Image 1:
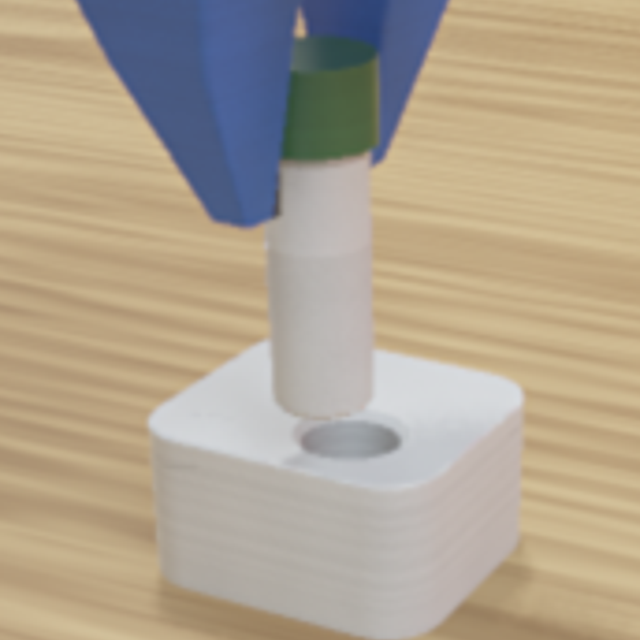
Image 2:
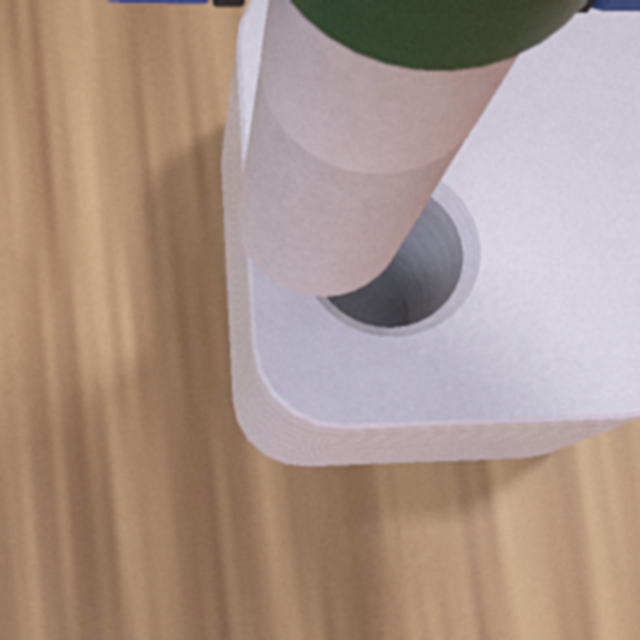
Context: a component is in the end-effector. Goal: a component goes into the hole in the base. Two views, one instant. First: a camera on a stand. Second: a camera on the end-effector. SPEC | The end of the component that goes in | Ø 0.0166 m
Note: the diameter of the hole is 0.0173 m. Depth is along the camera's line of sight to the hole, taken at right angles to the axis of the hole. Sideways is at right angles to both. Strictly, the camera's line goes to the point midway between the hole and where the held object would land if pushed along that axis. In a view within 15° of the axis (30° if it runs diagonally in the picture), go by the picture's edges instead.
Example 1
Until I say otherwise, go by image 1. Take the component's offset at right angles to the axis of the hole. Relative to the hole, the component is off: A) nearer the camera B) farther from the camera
A

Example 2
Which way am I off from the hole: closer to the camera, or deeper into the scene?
Closer to the camera.

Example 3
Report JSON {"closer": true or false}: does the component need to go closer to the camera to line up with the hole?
{"closer": false}

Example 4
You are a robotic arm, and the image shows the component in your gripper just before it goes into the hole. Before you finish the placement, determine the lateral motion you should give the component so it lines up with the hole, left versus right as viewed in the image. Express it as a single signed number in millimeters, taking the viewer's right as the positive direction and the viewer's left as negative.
+4 mm
